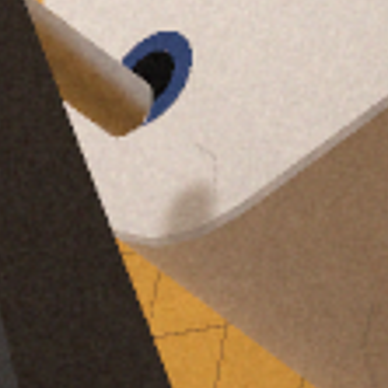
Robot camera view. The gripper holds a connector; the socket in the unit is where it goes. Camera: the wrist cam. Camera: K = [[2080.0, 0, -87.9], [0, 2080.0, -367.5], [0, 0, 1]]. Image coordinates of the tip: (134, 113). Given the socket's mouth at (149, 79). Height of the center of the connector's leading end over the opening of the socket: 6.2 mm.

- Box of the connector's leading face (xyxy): [118, 93, 151, 133]
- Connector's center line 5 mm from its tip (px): (80, 73)
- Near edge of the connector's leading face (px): (144, 121)
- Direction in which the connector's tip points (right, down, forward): [0.71, 0.59, 0.39]
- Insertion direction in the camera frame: [0.69, 0.61, 0.40]
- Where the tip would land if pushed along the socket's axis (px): (196, 162)
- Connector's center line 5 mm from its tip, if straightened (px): (82, 71)
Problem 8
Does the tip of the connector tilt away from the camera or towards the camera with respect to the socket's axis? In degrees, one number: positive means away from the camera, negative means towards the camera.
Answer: -1
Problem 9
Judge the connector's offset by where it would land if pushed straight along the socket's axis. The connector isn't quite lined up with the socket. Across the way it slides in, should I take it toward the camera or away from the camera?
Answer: away
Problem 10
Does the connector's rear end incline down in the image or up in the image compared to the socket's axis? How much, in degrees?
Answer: 2 degrees down
